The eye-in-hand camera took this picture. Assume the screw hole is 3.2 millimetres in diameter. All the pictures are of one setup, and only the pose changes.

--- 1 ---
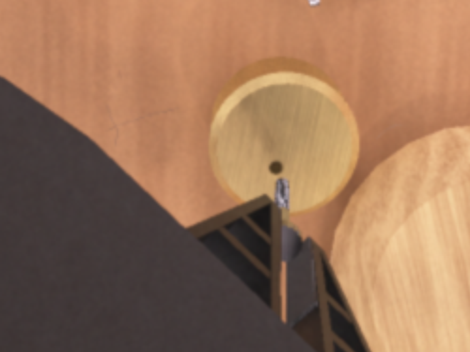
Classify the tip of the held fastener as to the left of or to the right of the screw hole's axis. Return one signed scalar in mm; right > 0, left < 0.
0.8
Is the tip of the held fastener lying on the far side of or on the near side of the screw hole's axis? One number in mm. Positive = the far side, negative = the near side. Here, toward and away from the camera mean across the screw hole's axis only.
1.6
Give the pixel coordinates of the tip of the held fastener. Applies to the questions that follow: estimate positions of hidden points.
(282, 183)
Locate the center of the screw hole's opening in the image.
(275, 167)
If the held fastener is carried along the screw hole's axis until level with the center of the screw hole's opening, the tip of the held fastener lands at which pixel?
(280, 173)

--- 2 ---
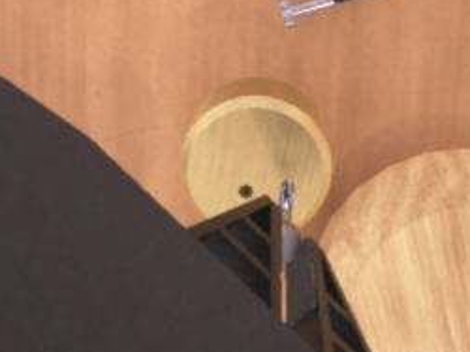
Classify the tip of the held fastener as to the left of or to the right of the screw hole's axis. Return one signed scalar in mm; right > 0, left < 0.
8.9
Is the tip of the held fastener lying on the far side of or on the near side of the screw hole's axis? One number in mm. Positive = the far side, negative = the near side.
-3.1
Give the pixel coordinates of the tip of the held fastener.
(287, 186)
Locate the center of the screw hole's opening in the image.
(246, 191)
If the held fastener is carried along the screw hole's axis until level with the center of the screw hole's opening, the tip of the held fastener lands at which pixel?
(287, 180)

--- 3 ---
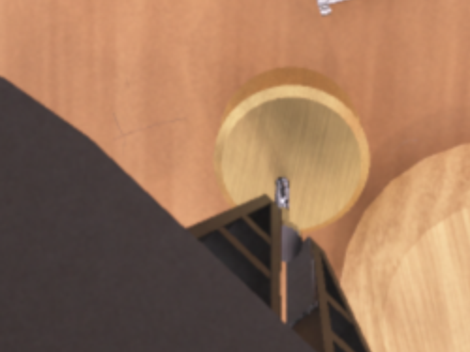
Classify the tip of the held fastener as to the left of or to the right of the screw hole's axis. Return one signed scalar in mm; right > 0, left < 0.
0.0
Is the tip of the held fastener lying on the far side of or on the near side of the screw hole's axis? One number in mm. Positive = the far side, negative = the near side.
0.0
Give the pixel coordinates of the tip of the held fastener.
(282, 183)
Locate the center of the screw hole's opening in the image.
(282, 183)
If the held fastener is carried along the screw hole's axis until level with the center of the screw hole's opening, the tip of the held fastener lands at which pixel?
(282, 183)

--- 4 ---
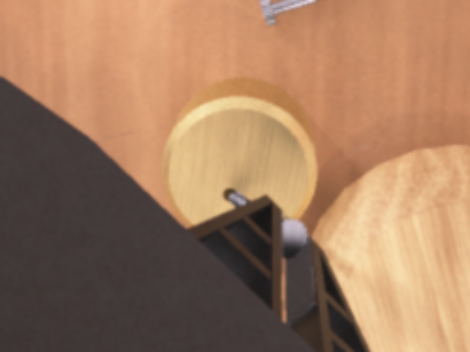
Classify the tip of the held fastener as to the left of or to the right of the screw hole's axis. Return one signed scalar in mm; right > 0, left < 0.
1.2
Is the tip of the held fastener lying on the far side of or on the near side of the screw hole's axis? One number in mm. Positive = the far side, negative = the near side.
-0.6
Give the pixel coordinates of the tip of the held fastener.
(235, 197)
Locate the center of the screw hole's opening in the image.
(229, 194)
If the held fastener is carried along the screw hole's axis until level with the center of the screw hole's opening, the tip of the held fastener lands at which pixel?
(236, 193)

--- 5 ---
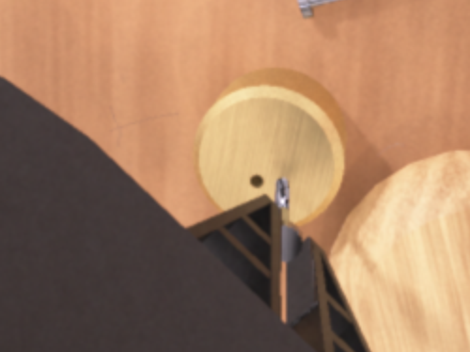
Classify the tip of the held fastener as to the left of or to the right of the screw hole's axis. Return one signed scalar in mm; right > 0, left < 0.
5.3
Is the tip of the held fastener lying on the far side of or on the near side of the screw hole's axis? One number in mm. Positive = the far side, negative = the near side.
-2.8
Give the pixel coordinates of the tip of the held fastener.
(282, 183)
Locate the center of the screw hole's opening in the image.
(256, 181)
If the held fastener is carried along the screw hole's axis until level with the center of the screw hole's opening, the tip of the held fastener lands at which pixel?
(283, 178)

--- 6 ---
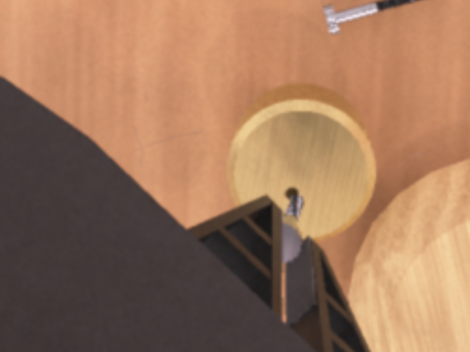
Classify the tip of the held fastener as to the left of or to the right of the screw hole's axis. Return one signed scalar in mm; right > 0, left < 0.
1.2
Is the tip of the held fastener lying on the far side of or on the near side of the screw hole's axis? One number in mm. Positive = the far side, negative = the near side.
-1.2
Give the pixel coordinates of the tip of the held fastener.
(297, 201)
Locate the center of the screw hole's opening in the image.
(291, 193)
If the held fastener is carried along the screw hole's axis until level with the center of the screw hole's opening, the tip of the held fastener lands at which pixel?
(297, 188)

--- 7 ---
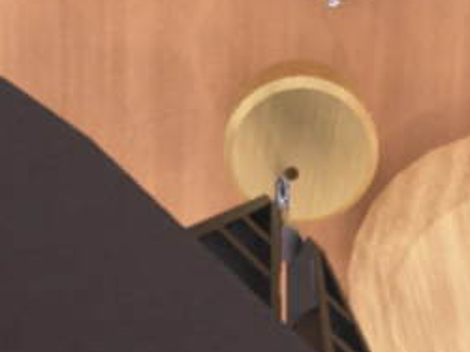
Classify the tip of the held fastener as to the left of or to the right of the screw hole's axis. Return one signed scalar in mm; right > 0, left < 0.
-2.1
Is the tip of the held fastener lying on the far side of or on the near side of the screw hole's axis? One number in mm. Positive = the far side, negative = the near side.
1.4
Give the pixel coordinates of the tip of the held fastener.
(282, 183)
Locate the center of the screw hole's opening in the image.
(291, 173)
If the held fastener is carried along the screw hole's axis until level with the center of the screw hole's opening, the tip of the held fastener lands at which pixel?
(282, 180)

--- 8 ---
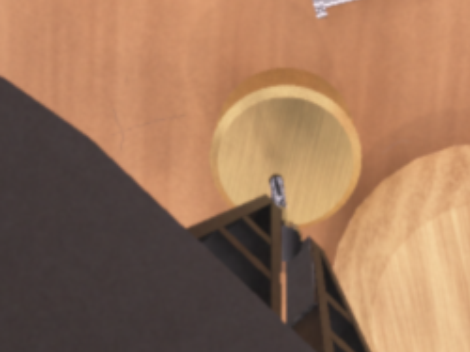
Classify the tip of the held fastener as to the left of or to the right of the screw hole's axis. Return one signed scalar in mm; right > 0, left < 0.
0.2
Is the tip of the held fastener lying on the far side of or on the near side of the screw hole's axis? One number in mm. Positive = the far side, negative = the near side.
-1.4
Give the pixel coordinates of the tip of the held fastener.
(276, 182)
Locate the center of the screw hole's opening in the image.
(276, 180)
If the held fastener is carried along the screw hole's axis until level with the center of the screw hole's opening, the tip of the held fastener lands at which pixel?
(276, 174)
